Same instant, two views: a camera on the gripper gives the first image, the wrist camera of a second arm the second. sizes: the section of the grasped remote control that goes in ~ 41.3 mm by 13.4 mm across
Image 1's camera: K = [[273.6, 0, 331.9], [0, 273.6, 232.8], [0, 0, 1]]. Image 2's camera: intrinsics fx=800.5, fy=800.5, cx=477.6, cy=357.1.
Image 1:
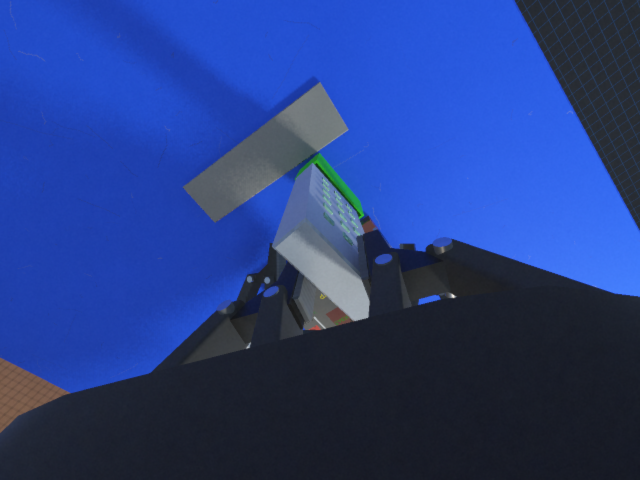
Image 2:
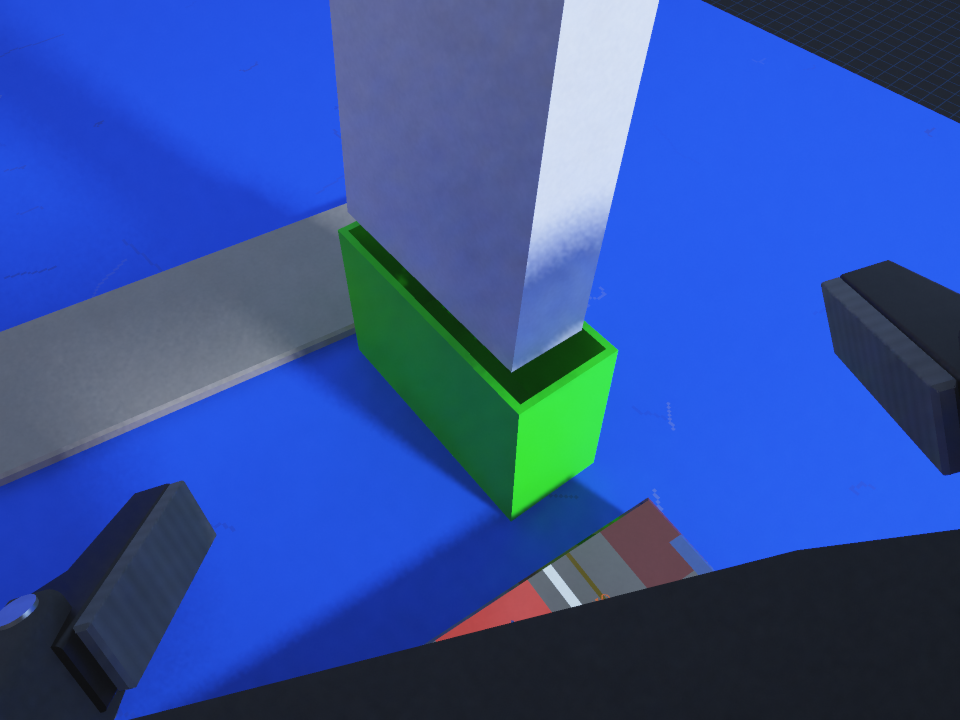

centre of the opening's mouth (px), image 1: (330, 198)
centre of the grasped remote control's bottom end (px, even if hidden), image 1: (327, 194)
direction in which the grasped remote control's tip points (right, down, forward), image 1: [-0.05, -0.40, 0.92]
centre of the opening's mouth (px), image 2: (469, 286)
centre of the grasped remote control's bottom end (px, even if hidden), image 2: (457, 271)
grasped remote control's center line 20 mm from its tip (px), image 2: (463, 164)
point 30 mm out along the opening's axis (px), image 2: (467, 118)
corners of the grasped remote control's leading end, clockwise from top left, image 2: (354, 216), (413, 190), (573, 332), (511, 369)
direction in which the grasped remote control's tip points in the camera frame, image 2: [-0.06, 0.64, 0.77]
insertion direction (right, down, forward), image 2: [0.00, 0.63, 0.78]
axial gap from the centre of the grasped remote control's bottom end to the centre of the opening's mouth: 0.9 mm
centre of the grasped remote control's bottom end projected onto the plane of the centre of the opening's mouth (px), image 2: (458, 275)
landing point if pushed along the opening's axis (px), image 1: (327, 194)

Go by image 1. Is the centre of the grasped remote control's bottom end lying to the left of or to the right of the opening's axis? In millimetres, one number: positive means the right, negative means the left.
-2.0

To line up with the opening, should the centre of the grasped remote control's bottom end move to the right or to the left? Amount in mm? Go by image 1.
2.0 mm right

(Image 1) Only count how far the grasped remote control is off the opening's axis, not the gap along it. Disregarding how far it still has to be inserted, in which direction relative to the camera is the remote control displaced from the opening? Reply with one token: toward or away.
toward

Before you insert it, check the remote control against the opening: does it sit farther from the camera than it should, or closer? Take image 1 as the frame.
Closer

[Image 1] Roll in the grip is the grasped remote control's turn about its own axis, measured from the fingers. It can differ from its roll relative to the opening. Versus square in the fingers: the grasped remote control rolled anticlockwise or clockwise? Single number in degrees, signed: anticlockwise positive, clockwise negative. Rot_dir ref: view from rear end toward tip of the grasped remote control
21

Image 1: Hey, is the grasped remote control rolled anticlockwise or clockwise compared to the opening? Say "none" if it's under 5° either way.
none

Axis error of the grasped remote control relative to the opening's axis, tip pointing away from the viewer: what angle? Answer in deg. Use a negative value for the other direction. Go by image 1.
1

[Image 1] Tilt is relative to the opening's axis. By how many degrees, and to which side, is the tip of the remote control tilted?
3° to the left

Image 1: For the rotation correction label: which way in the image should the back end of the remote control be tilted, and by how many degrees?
Left, 3°

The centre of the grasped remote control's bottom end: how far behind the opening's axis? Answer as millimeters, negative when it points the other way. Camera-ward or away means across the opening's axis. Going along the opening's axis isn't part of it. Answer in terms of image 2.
2.4
